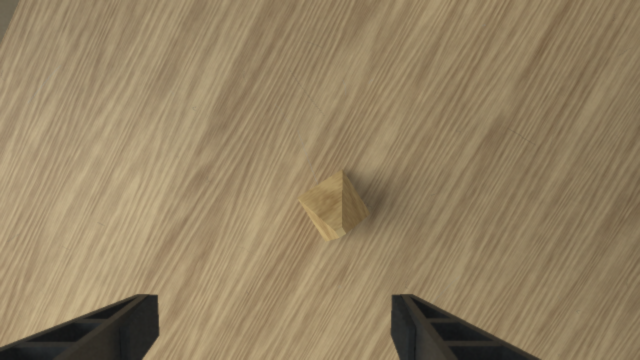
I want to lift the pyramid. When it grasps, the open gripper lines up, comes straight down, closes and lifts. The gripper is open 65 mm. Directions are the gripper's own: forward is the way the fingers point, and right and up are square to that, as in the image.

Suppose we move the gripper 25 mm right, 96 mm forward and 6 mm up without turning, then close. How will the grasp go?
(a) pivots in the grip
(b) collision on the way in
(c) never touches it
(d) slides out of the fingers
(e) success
e

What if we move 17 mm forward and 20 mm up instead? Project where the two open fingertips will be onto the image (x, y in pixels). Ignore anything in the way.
[175, 228] and [383, 229]

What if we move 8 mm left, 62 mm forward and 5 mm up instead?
[189, 239] and [346, 239]
